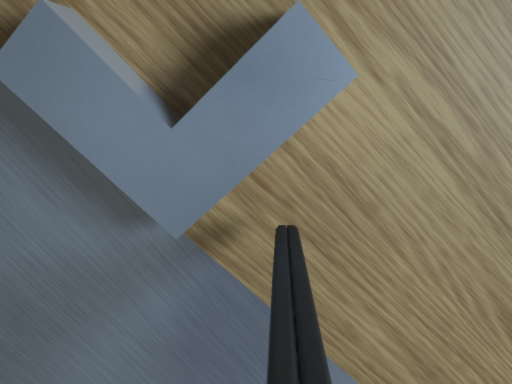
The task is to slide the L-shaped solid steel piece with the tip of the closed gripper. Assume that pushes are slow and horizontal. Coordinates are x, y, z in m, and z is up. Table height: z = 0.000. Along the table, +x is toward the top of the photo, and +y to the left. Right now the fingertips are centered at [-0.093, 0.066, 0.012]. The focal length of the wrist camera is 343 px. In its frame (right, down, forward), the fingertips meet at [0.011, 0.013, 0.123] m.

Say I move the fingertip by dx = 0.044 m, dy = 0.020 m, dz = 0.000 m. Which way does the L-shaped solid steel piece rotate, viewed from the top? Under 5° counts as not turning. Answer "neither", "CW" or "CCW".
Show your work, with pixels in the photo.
The push goes from [286, 228] to [226, 103].
In the photo, it goes mostly up.
The center of mass is at [180, 117].
The push's line passes right of the center of mass.
Pushing up, right of the center of mass, turns it counterclockwise.
Answer: CCW
